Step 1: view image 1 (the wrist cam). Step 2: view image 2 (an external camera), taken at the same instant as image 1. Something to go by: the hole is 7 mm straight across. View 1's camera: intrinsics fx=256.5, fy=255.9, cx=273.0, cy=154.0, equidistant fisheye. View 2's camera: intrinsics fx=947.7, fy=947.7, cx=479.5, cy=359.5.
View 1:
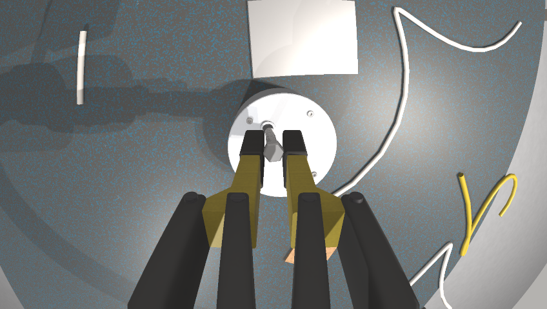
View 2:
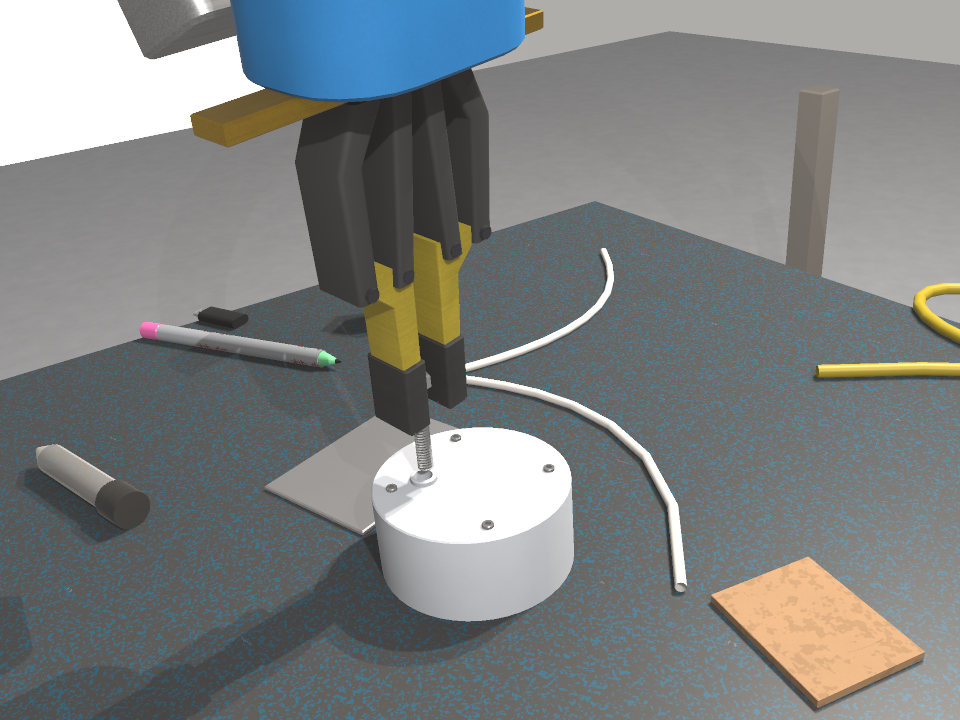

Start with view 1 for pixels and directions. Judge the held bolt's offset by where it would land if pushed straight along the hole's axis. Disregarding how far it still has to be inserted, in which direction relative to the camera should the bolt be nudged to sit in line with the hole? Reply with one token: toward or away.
toward

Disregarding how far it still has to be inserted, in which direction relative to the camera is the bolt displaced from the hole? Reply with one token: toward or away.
away

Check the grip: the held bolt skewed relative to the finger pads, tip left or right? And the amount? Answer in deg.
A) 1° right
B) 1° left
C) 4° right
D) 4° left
D
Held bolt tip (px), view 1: [269, 132]
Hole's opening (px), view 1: [267, 129]
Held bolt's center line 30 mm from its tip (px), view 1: [272, 147]
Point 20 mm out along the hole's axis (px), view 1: [269, 138]
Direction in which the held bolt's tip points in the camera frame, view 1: [-0.07, -0.35, 0.94]
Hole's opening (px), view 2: [423, 475]
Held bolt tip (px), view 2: [425, 466]
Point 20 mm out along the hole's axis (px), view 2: [417, 429]
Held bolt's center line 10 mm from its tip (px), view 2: [423, 444]
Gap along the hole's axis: 4 mm
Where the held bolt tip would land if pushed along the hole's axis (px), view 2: [426, 474]
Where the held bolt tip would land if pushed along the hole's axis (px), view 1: [269, 130]

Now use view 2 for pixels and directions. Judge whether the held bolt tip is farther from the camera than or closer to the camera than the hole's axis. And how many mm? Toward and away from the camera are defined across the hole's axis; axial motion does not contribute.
0 mm

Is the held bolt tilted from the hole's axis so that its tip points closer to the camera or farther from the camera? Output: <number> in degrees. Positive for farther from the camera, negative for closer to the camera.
0
